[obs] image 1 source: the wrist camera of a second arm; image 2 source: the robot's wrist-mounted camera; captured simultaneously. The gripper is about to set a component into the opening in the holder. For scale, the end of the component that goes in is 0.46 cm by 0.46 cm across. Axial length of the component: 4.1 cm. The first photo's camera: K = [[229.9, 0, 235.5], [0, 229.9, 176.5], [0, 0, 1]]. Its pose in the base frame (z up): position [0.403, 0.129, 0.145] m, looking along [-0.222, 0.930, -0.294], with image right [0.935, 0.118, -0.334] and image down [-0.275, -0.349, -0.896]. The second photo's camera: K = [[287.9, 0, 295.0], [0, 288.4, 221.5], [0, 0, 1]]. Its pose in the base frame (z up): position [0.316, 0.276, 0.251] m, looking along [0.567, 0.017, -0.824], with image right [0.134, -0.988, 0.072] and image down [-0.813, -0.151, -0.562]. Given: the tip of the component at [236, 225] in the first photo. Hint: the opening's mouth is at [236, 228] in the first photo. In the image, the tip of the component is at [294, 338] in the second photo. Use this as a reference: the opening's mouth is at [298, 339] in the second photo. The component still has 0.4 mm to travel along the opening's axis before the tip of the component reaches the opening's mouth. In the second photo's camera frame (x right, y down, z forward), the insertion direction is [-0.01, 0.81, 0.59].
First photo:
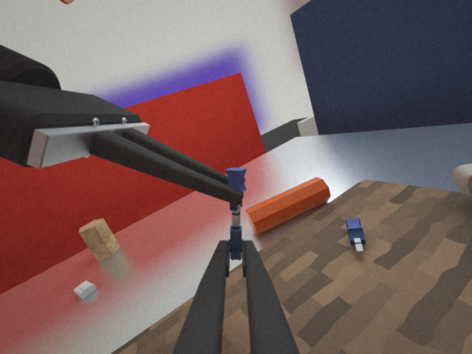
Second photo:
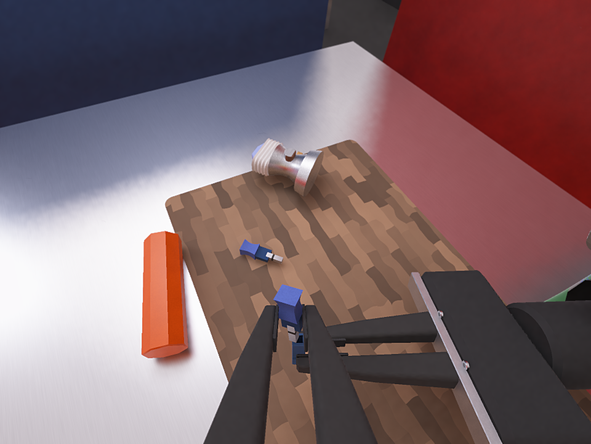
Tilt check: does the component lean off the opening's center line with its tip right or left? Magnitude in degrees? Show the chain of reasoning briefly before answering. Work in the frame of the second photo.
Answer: Tip at [294, 338]
30 mm back along its center line: [290, 307]
If it were straight, that would be at [294, 307]
The difference has a component of 4.5 px left
At about 1.82 px/mm, that's 4.5 / 1.82 = 2.5 mm
Its rear end leans asin(2.5 / 30) = 5° that way, so its tip points right
Answer: right, 5 degrees

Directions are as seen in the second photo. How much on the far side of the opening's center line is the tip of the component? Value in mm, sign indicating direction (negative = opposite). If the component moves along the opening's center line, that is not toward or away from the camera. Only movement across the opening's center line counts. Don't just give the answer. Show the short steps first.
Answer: The second photo: tip at [294, 338], opening at [298, 339]
The first photo: tip at [236, 225], opening at [236, 228]
Let g be the gap along the axis, d the offset away from the second photo's camera, and s the offset to the right in the second photo
s ≈ -2.8 mm
In the second photo it looks 0.2 mm out along the axis: 0.53 g + 0.85 d + 0.01 s = 0.2
In the first photo it looks 1.6 mm out along the axis: 0.89 g - 0.02 d - 0.46 s = 1.6
Solving: g = 0.4 mm, d = 0.0 mm
Answer: 0.0
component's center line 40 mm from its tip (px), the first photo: [236, 169]
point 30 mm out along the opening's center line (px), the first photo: [236, 186]
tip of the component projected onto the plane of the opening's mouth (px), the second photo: [294, 338]
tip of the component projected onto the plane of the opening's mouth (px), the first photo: [236, 226]
